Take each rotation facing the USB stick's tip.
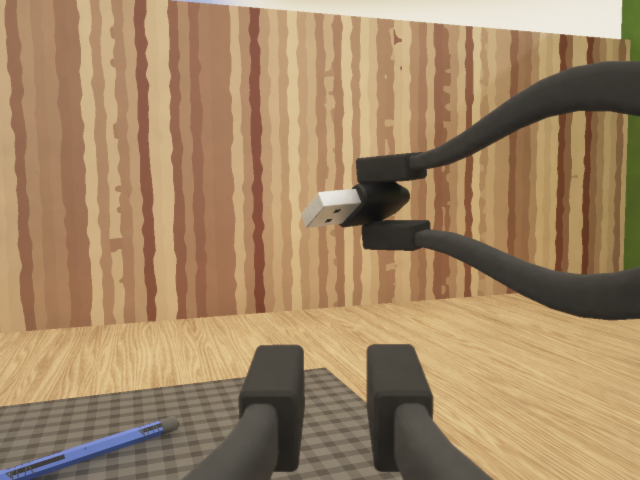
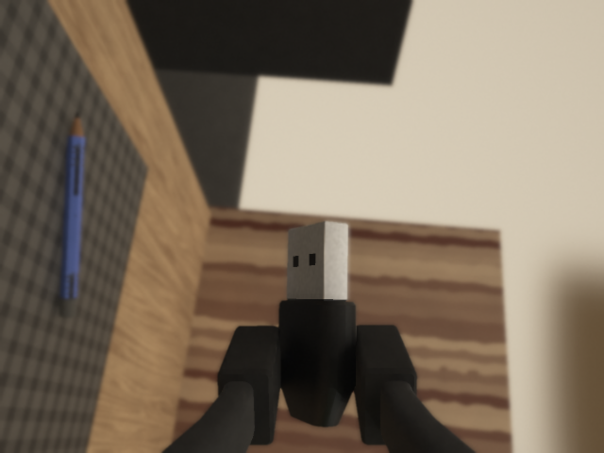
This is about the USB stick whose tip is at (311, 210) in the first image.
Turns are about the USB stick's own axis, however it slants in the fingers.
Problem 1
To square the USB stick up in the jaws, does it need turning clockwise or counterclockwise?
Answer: Clockwise
